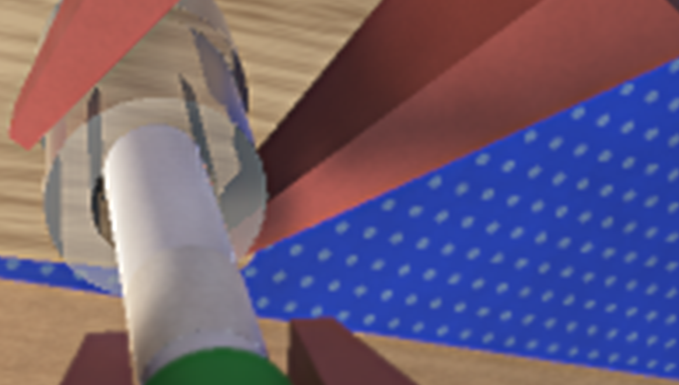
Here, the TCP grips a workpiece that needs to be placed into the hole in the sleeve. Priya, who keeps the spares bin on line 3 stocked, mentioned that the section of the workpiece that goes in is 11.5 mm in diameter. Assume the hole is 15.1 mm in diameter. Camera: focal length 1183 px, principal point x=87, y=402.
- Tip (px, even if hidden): x=152, y=167
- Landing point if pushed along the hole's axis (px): x=152, y=166
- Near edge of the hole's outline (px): x=146, y=145

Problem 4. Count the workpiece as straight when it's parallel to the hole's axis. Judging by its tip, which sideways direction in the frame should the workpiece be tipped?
Right

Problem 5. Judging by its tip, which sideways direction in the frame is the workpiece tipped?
Left
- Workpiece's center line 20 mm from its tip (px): x=173, y=253
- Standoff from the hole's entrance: 0.4 mm
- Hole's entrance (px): x=155, y=204
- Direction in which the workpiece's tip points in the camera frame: [-0.06, -0.59, 0.80]

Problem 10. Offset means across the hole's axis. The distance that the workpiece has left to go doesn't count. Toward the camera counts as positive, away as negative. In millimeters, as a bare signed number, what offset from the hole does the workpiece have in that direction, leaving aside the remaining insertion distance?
4.8

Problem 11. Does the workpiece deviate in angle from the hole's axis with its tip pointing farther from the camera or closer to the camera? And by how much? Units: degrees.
0°
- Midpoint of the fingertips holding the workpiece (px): x=208, y=353
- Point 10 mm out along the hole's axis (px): x=161, y=245
